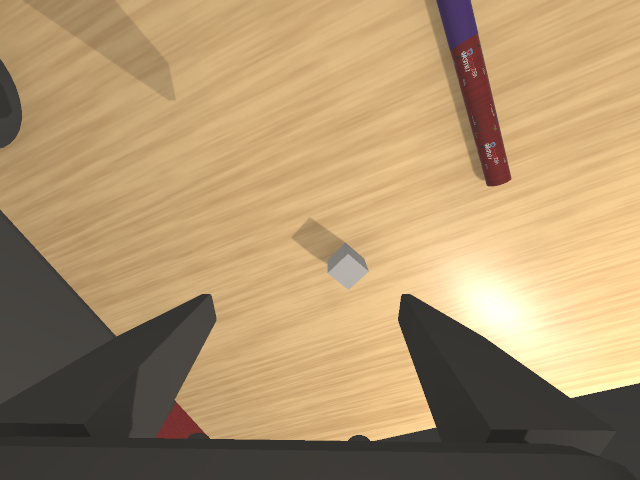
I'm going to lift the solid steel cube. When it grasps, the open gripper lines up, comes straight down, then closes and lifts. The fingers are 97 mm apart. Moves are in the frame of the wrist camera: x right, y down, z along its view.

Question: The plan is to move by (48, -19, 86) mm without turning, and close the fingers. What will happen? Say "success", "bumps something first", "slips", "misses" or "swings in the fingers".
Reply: success
